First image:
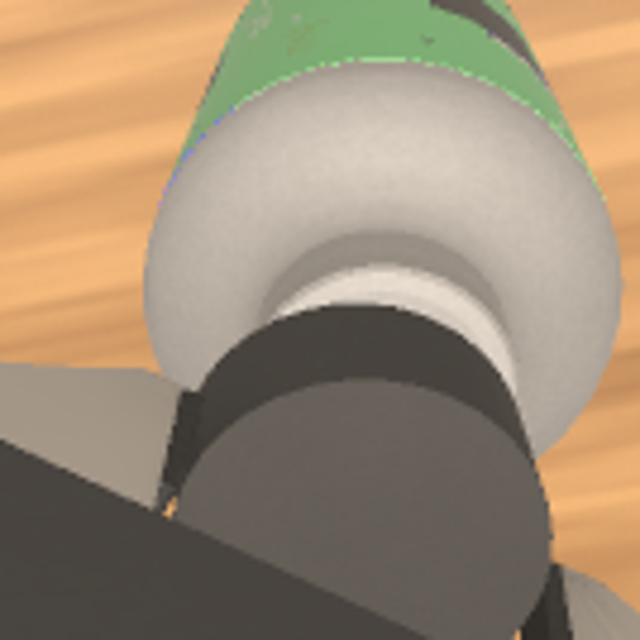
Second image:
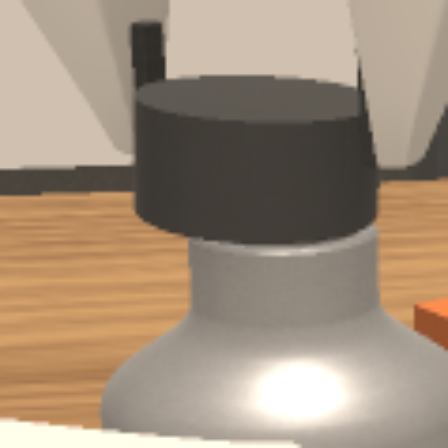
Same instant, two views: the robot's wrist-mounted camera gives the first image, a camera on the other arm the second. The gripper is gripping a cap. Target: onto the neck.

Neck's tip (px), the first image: [381, 396]
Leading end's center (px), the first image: [351, 457]
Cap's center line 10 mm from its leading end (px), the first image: [358, 520]
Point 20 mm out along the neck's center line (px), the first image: [384, 512]
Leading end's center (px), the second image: [257, 211]
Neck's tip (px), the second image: [283, 228]
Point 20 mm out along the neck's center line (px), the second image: [278, 69]
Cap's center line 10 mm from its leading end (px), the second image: [258, 131]
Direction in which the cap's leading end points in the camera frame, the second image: [-0.05, 0.94, 0.34]
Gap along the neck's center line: 3 mm
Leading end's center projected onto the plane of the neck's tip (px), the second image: [258, 236]
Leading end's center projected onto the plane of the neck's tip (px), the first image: [352, 440]

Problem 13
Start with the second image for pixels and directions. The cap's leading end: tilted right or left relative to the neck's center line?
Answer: Left

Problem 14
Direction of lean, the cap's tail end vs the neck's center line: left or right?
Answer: Right

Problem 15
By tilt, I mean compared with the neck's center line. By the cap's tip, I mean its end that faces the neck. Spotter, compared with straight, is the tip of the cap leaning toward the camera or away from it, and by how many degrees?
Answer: Away from the camera, 2°

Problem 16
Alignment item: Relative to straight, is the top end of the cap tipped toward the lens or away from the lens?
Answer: The top end is tipped 2° toward the lens.

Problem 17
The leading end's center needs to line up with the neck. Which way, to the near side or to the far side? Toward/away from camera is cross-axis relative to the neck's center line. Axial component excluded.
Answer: Far side

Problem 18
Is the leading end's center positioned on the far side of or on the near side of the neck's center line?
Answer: Near side

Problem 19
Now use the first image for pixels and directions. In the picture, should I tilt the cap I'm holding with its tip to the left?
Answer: No

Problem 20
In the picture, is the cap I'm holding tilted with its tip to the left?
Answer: Yes
